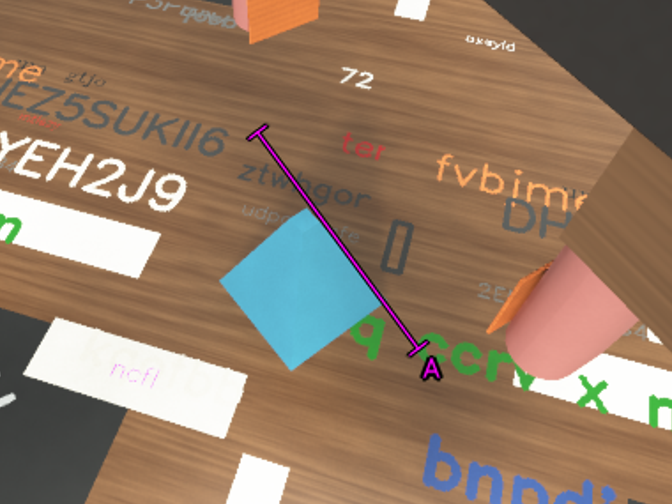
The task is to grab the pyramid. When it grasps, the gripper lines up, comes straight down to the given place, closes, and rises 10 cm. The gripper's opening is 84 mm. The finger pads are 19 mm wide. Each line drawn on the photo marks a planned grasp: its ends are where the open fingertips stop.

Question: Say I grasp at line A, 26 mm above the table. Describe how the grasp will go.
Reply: It's held firmly, and lifts cleanly.
